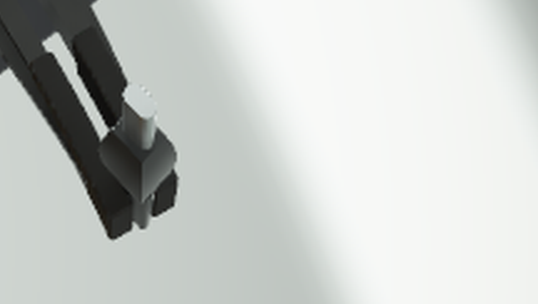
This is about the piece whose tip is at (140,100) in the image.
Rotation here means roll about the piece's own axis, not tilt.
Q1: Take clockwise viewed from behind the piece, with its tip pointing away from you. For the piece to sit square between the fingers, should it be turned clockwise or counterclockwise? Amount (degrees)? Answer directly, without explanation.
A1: counterclockwise, 17°
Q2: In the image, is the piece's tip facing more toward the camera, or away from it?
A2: toward
